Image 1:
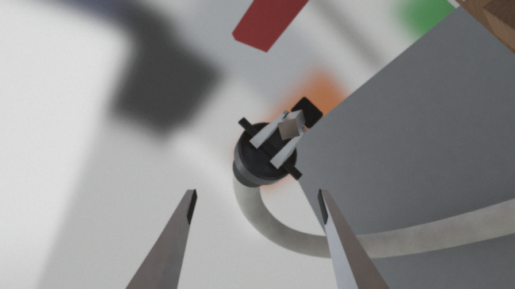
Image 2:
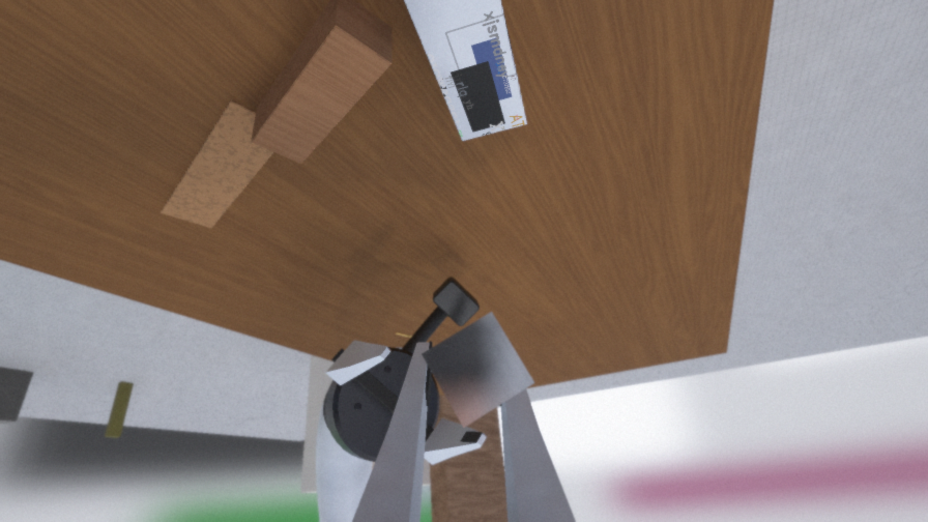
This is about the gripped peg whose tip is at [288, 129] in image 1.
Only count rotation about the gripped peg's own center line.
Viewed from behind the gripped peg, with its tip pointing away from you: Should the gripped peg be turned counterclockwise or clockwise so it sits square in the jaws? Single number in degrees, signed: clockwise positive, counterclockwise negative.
+31
